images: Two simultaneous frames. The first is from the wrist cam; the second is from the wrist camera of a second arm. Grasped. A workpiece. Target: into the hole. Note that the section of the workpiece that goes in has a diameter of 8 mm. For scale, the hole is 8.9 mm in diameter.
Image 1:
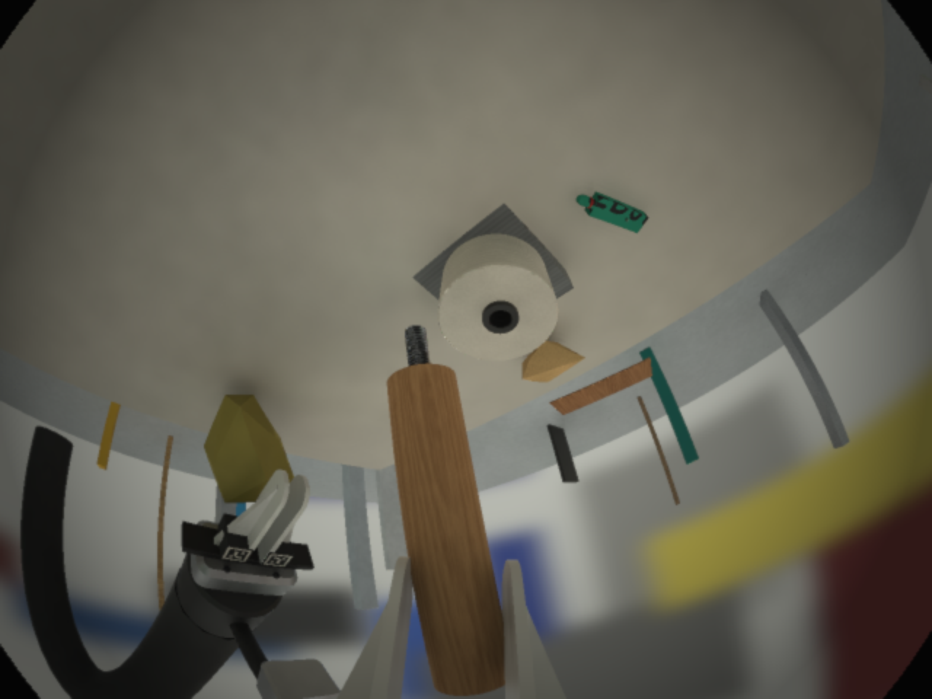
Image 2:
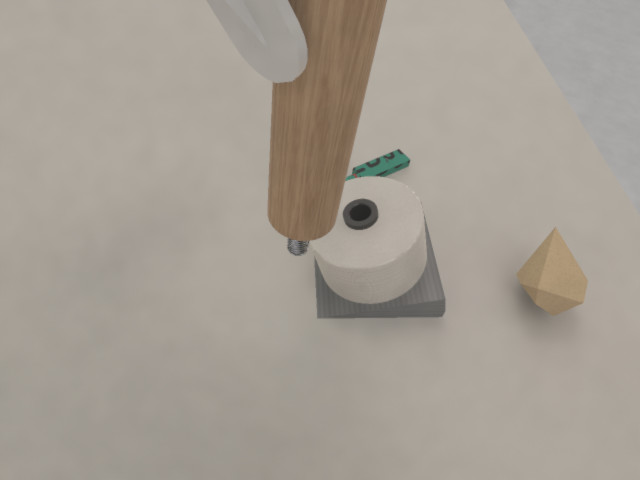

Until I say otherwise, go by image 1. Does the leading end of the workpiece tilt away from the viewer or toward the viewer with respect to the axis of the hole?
Toward
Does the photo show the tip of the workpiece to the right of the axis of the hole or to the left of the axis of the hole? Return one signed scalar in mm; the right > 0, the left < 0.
-32.1
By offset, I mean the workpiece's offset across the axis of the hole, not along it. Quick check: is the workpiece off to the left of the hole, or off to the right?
It's off to the left.
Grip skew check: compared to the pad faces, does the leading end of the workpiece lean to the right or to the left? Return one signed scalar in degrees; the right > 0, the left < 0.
-12
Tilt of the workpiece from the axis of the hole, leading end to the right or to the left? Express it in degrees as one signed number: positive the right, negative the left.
-12
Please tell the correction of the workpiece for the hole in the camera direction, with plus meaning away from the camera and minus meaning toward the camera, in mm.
+1.9 mm
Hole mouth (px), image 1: (500, 319)
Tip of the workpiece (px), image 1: (415, 330)
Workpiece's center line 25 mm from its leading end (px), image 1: (423, 392)
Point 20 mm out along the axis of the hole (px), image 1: (503, 355)
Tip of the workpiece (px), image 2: (297, 247)
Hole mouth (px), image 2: (360, 212)
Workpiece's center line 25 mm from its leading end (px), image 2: (303, 204)
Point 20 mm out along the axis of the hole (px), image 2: (351, 178)
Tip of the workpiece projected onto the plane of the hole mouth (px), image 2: (305, 264)
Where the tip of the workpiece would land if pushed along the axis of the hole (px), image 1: (418, 311)
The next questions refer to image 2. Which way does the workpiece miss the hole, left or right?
left
